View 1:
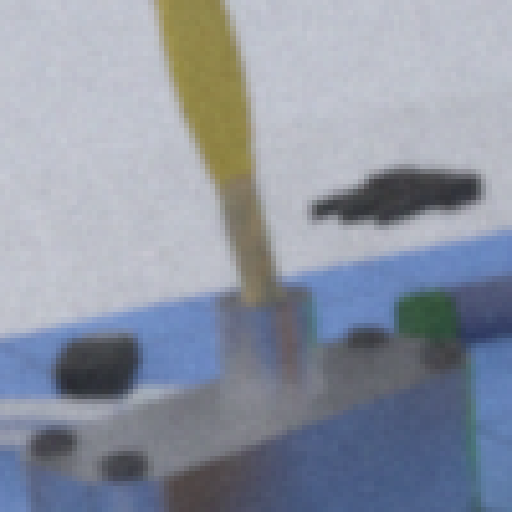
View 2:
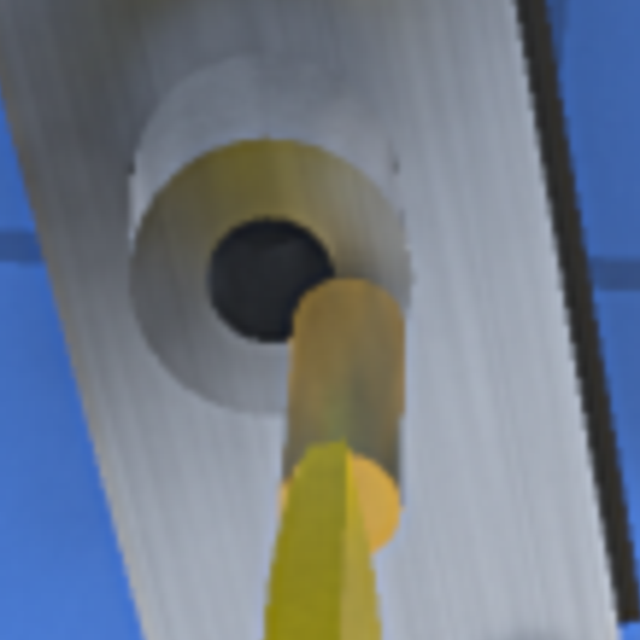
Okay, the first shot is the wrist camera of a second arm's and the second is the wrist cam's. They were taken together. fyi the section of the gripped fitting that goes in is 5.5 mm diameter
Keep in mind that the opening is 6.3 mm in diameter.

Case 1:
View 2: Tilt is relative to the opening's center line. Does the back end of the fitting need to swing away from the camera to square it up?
No

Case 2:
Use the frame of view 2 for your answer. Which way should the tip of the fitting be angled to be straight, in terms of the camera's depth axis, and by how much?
Away from the camera, 6.8°

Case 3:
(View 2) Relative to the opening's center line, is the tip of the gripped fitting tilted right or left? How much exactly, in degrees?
Right, 4.1 degrees

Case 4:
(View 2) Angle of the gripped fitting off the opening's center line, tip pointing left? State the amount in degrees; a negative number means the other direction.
-4.1

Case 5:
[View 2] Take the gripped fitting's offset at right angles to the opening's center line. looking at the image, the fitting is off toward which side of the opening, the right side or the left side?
the right side

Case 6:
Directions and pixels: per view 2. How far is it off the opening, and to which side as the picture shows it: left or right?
3.6 mm to the right

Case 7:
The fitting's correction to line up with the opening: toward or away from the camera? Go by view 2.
Toward
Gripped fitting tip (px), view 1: [263, 298]
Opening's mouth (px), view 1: [263, 296]
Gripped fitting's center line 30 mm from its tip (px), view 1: [210, 81]
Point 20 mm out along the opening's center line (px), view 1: [249, 151]
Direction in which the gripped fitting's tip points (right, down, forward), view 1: [0.27, 0.92, 0.29]
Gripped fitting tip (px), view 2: [349, 327]
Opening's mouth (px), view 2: [271, 280]
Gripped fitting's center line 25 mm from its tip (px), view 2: [334, 600]
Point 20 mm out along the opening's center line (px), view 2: [279, 438]
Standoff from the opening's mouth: 0.7 mm
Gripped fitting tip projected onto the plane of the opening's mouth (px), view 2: [349, 322]
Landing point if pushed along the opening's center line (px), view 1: [264, 304]
